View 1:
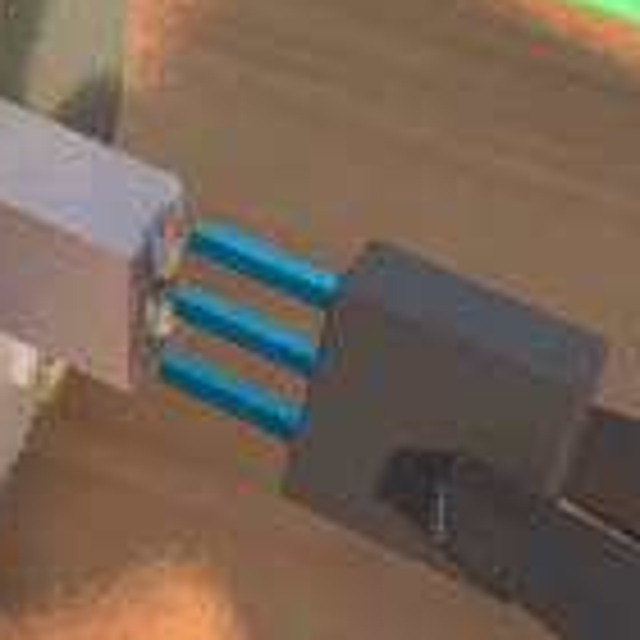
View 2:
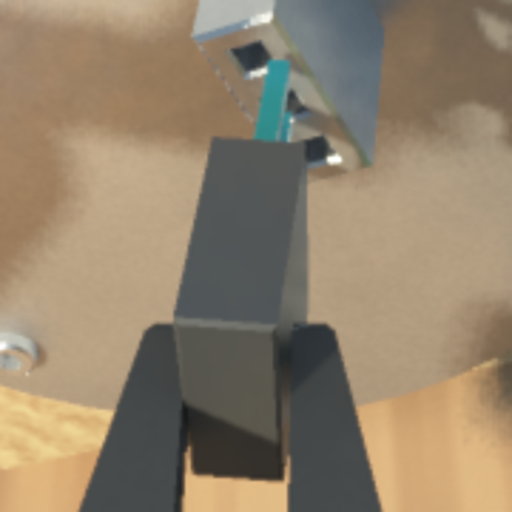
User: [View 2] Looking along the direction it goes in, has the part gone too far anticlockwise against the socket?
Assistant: No
